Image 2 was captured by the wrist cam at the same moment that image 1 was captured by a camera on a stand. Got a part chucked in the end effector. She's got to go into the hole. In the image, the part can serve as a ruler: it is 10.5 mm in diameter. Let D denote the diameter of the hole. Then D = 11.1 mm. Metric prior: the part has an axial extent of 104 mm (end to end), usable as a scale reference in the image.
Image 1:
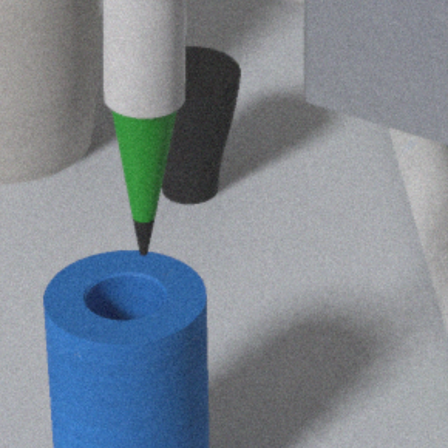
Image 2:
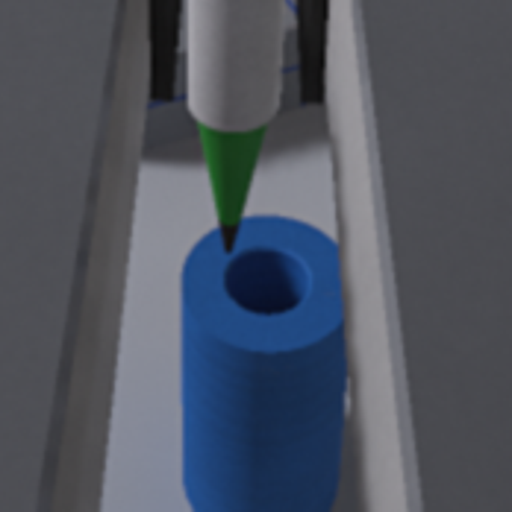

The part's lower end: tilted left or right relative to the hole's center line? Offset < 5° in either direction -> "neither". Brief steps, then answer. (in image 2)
Lower end at [228, 250]
30 mm back along its center line: [234, 64]
If it were straight, that would be at [231, 59]
The difference has a component of 3.5 px right
At about 8.9 px/mm, that's 3.5 / 8.9 = 0.4 mm
Its top leans asin(0.4 / 30) = 1° that way, so its lower end points left
Final answer: neither
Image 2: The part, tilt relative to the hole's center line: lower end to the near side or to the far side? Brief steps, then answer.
If it were straight, the part would be seen about 43° from end-on
It's seen about 41° from end-on
Its top leans 43 - 41 = 2° to the near side, so its lower end points to the far side
Final answer: Far side
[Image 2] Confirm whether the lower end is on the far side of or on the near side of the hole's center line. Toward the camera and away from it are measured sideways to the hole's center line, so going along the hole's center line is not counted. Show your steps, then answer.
Image 2: lower end at [228, 250], hole at [267, 279]
Image 1: lower end at [143, 253], hole at [125, 295]
Let g be the gap along the axis, d the offset away from image 2's camera, and s the offset to the right in image 2
s ≈ -5.1 mm
In image 2 it looks 3.2 mm out along the axis: 0.67 g + 0.74 d + 0.02 s = 3.2
In image 1 it looks 2.7 mm across the axis (right is positive): -0.8 d + 0.6 s = 2.7
Solving: g = 12.9 mm, d = -7.2 mm
Final answer: Near side
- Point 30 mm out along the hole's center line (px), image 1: [117, 115]
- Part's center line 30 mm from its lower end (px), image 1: [144, 62]
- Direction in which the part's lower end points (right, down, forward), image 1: [-0.06, 0.84, 0.54]
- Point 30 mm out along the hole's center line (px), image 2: [274, 105]
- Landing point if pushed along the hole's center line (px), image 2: [227, 322]
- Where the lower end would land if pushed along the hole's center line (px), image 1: [146, 329]
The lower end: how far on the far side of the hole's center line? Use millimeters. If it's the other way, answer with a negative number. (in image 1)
-8.4
